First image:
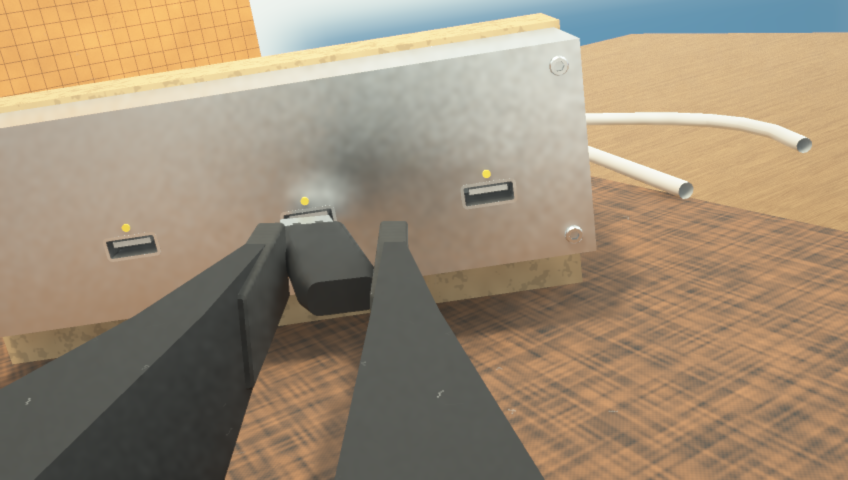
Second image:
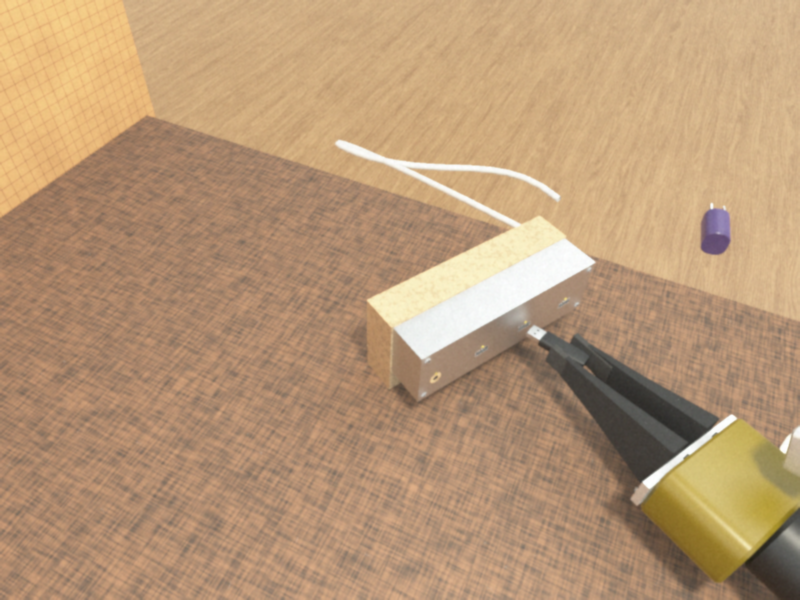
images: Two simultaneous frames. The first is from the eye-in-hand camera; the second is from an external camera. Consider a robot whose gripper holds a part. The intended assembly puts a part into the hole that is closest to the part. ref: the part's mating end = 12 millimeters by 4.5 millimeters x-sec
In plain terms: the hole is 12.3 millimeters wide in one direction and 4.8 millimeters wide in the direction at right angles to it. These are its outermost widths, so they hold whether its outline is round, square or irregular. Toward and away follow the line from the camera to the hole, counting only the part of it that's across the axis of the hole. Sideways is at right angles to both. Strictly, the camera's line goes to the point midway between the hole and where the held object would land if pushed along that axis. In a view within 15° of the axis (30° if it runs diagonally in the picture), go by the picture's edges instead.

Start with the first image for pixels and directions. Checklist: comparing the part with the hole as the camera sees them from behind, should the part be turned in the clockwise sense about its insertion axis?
No

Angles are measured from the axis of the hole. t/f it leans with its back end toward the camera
true

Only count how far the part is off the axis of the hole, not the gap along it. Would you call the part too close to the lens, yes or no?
Yes

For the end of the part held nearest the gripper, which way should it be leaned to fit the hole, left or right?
left
